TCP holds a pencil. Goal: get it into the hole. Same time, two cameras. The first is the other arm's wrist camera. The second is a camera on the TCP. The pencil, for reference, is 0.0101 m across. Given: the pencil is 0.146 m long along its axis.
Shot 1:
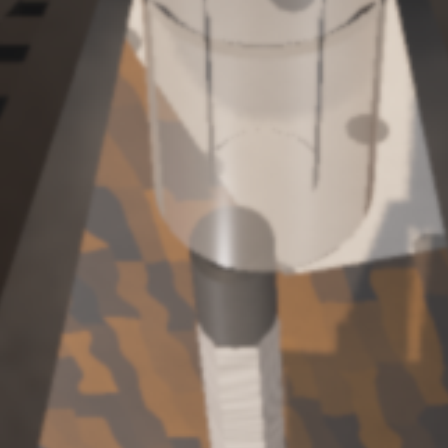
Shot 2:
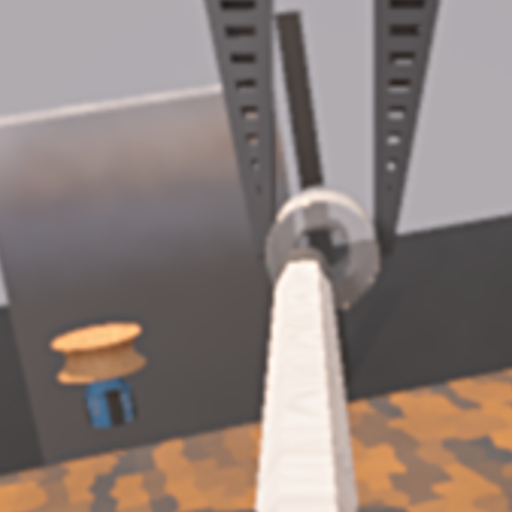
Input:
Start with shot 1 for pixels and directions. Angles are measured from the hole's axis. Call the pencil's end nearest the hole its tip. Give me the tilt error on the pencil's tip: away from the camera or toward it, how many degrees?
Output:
Toward the camera, 3°
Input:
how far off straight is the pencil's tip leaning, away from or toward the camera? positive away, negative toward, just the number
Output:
-3°
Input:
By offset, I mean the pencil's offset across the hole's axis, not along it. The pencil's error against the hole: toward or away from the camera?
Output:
Away
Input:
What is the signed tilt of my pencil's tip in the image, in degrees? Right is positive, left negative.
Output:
-2°
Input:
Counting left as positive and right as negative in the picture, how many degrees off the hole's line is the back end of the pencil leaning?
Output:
-2°
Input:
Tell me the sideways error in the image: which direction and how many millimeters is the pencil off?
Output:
Left, 3.7 mm
